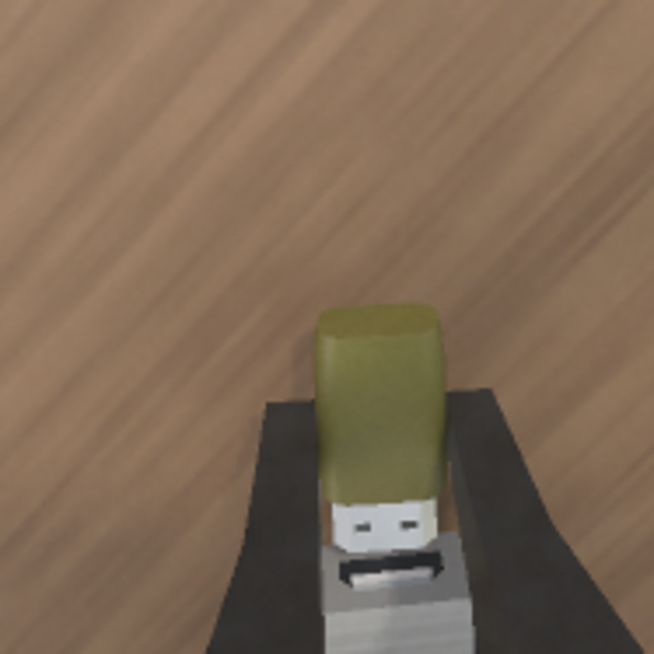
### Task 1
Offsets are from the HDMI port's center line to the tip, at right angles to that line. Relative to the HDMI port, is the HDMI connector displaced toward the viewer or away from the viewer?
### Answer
Toward the viewer
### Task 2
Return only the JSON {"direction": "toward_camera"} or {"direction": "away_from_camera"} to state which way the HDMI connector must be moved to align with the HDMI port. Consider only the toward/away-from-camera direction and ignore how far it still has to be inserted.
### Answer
{"direction": "away_from_camera"}
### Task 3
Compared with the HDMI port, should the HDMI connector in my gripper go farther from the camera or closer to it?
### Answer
It should go farther from the camera.
